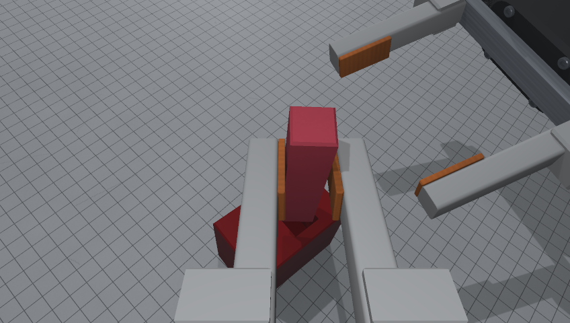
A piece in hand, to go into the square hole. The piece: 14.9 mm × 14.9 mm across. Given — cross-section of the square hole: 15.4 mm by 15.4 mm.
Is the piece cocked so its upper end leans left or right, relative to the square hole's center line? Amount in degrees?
1° left

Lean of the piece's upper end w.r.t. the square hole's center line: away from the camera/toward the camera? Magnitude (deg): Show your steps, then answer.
Leading end at (296, 207)
50 mm back along its center line: (307, 154)
If it were straight, that would be at (312, 146)
The difference has a component of 8.6 px toward the camera
At about 2.25 px/mm, that's 8.6 / 2.25 = 3.8 mm
Its upper end leans asin(3.8 / 50) = 4° that way, so its leading end points away from the camera
Answer: 4° toward
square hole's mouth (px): (297, 216)
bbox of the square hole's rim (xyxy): [275, 197, 318, 237]
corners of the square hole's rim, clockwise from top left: (275, 213), (298, 197), (318, 218), (295, 237)
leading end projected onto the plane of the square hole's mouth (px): (293, 215)
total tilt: 5°
